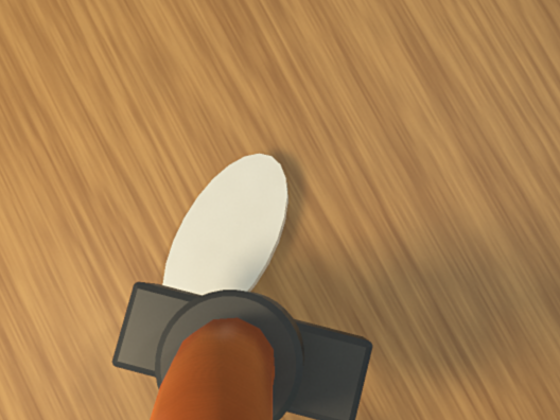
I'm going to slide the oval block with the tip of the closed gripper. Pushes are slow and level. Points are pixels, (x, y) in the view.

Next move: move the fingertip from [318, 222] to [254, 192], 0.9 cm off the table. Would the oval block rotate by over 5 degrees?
Yes
